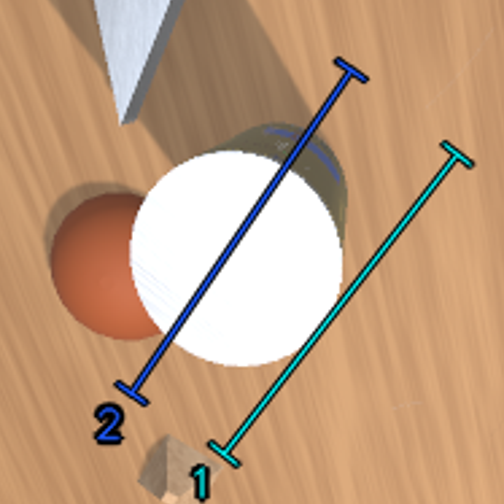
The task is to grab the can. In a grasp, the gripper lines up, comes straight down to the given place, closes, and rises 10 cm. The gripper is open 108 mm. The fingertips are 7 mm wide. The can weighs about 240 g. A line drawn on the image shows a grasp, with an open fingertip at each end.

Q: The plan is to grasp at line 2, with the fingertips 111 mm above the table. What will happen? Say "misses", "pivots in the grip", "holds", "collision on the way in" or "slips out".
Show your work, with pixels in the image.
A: Open fingertips: (131, 393) and (351, 70)
Way in: clear.
The fingers overlap it by 23 mm from their tips.
Width at the pads: 52 mm
Once gripped, the pads press on it head-on.
Weight: about 240 g
Center of mass: (262, 222), 4 mm horizontally from the middle of where it's gripped
The pads can hold that.
Answer: holds
